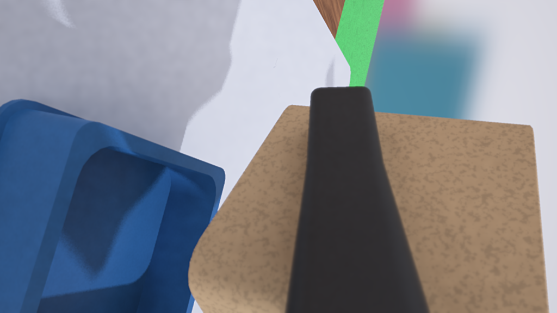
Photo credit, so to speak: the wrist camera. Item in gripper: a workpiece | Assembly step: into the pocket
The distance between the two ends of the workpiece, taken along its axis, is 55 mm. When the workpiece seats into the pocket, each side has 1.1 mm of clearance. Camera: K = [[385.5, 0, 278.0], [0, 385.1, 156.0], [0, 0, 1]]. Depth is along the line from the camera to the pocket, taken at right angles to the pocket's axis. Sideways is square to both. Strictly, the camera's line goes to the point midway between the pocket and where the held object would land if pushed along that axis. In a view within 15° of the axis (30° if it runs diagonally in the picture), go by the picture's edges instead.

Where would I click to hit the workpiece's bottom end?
(271, 241)
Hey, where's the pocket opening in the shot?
(142, 269)
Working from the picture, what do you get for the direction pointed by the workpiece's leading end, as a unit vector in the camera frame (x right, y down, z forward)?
[-0.91, -0.13, 0.40]
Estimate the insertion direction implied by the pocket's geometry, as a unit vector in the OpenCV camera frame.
[-0.92, -0.17, 0.35]
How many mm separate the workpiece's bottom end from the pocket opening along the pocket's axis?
30.5 mm
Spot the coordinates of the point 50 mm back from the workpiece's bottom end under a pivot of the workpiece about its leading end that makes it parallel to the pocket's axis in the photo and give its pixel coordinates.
(475, 297)
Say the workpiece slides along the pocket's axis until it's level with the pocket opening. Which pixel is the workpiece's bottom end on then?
(178, 215)
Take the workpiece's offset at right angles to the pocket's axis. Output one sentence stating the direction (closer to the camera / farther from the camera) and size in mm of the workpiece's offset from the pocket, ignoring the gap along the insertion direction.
The workpiece is 7.0 mm farther from the camera.
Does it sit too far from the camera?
Yes.
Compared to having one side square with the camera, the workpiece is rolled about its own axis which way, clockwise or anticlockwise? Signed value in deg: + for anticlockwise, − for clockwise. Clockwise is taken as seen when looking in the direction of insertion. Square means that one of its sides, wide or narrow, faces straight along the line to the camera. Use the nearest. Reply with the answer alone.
-32
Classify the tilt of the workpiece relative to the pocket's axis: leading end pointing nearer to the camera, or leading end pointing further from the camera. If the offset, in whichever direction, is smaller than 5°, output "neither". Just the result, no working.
neither
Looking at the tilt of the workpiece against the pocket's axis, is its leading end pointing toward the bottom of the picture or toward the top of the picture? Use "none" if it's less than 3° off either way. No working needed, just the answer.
none
